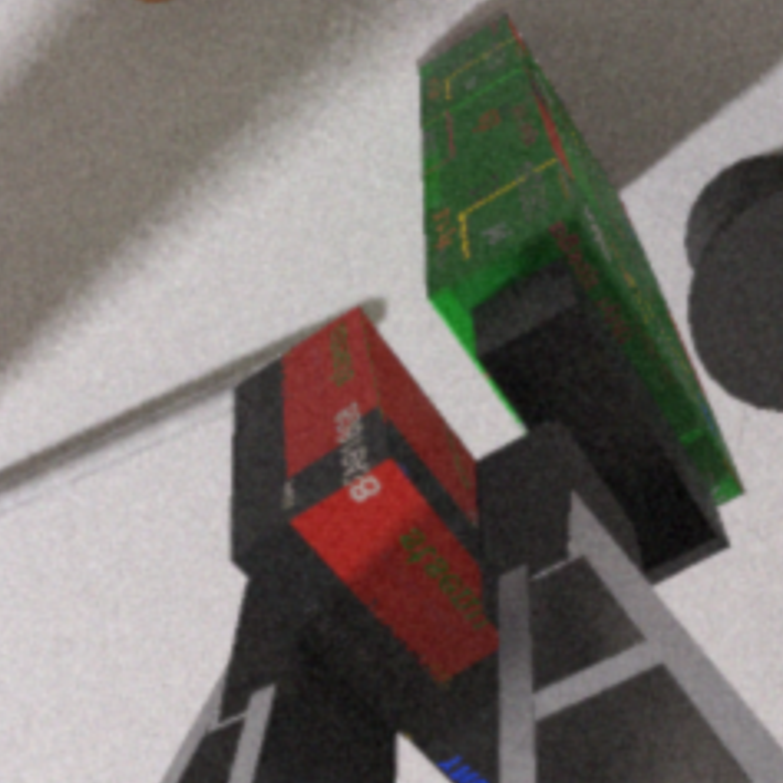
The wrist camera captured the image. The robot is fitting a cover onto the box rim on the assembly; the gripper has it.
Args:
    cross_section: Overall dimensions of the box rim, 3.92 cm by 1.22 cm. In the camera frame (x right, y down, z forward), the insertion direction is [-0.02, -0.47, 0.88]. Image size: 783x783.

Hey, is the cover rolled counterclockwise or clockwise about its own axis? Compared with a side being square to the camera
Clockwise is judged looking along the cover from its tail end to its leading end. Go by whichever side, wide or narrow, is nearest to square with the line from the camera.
counterclockwise
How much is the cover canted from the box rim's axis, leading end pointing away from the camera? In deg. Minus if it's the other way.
3
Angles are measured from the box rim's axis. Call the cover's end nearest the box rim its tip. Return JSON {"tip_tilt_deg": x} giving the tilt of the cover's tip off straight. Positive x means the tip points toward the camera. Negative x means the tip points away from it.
{"tip_tilt_deg": -3}
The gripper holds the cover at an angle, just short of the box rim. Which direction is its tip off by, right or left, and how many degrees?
Left, 7 degrees
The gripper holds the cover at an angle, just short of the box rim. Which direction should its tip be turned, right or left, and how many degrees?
Right, 7 degrees
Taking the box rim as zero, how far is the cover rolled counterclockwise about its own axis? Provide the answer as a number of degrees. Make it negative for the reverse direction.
0
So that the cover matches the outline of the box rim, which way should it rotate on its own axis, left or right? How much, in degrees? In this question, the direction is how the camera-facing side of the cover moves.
0°
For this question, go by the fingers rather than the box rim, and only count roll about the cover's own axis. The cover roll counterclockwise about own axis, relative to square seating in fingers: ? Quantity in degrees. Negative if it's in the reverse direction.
0
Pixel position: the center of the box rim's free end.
(613,460)
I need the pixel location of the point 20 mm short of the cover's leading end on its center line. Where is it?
(433,593)
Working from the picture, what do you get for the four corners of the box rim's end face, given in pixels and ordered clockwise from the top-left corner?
(476,359), (576,302), (731,546), (643,591)
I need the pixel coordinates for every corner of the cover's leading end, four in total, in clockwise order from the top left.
(233,385), (357,302), (562,570), (451,637)
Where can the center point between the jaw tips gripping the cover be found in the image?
(436,559)
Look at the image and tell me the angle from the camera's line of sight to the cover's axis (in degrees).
32
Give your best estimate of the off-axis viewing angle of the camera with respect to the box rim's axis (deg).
36
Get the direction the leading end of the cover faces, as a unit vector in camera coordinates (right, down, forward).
[-0.14, -0.40, 0.90]
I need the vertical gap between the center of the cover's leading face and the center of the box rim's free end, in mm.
1.3
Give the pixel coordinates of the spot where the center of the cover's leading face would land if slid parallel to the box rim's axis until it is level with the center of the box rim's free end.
(408,478)
